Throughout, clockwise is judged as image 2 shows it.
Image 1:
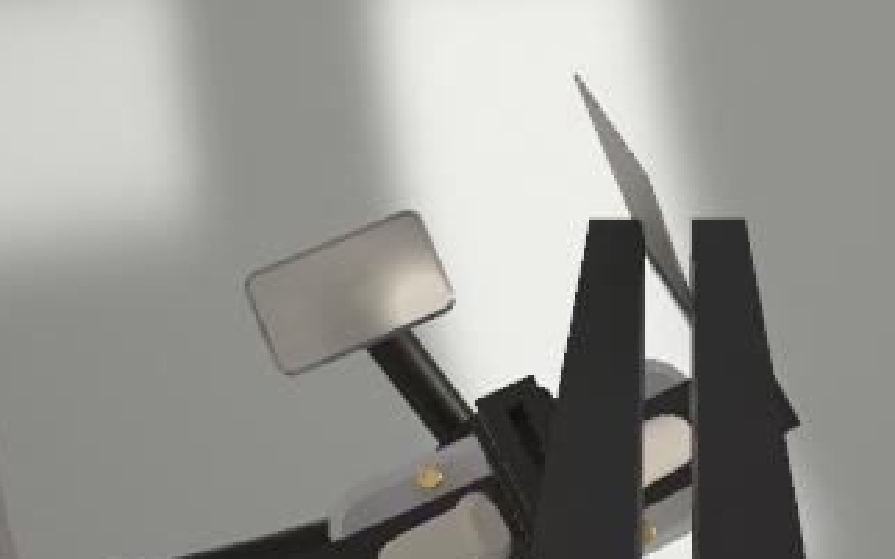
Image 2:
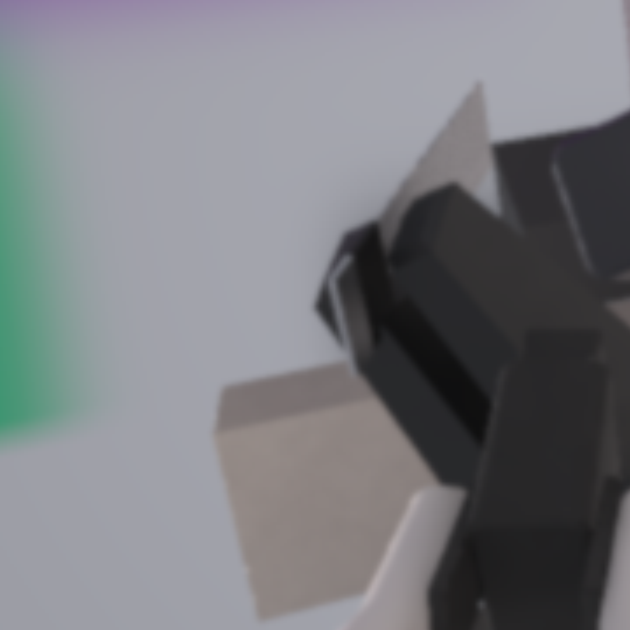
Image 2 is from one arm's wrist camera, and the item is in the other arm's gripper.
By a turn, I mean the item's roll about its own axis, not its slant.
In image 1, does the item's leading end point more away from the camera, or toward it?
Away
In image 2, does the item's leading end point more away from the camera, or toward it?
Toward
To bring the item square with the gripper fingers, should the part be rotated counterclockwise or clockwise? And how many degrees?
30° counterclockwise
